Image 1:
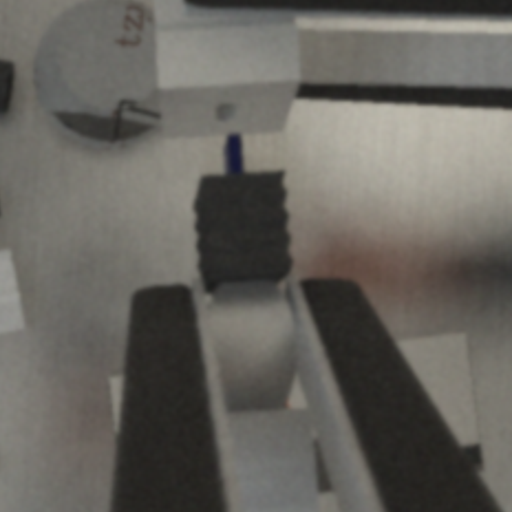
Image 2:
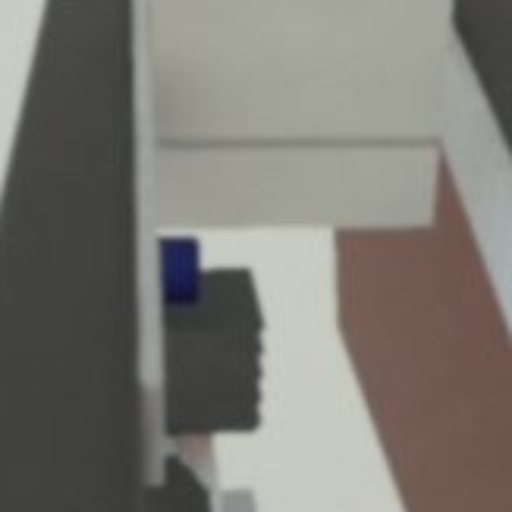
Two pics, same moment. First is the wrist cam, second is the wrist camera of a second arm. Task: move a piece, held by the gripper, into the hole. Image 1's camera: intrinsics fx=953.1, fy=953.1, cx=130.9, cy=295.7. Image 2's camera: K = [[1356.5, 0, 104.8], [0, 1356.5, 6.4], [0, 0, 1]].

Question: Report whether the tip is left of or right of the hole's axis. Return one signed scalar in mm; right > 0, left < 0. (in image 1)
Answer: 1

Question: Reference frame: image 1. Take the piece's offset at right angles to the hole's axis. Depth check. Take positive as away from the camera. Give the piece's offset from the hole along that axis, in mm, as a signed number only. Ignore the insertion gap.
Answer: -9

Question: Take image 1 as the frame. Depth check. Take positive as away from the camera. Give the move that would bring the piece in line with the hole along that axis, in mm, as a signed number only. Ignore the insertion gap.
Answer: +9

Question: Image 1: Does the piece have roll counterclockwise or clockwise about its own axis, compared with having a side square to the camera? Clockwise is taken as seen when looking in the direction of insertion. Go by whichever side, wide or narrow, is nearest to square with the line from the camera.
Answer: Clockwise
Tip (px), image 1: [232, 141]
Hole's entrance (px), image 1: [225, 112]
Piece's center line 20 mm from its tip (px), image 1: [245, 325]
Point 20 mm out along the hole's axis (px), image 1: [234, 280]
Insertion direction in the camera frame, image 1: [-0.04, -0.99, 0.11]
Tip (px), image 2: [161, 241]
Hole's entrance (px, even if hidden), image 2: [279, 172]
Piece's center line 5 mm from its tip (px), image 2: [161, 295]
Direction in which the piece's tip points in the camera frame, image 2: [-0.02, -0.92, -0.38]
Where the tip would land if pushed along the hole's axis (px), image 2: [160, 174]
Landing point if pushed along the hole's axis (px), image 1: [229, 87]

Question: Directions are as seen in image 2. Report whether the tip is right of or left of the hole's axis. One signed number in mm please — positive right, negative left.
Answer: -9

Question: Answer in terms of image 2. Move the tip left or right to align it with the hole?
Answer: Right
